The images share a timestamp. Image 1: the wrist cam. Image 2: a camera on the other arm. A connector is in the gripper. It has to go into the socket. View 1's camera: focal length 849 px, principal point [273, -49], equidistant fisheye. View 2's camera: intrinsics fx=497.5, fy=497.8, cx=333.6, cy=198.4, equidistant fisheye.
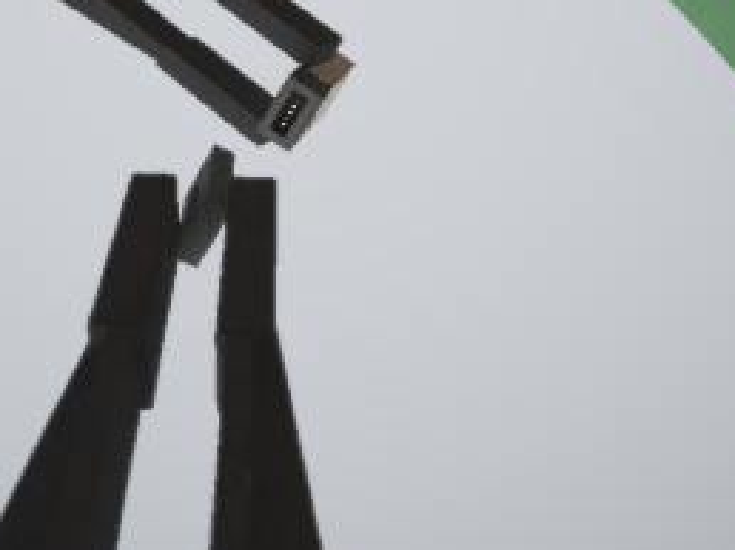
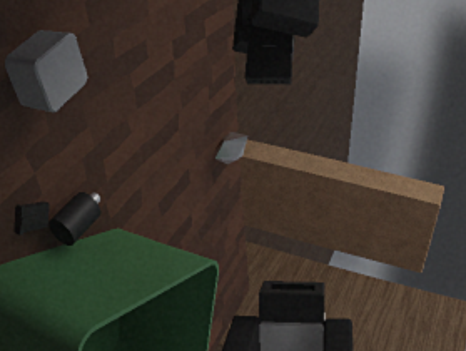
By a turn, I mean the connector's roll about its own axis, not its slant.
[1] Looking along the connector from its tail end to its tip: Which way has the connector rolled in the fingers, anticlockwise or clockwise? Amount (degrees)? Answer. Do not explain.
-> 26° clockwise
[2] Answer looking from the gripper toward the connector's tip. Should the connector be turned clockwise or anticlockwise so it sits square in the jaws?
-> Anticlockwise
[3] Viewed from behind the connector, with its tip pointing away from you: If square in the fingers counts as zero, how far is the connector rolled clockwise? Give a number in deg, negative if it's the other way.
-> 26
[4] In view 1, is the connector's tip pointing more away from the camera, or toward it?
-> Away
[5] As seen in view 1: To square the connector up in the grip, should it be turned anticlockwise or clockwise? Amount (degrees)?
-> 26° anticlockwise
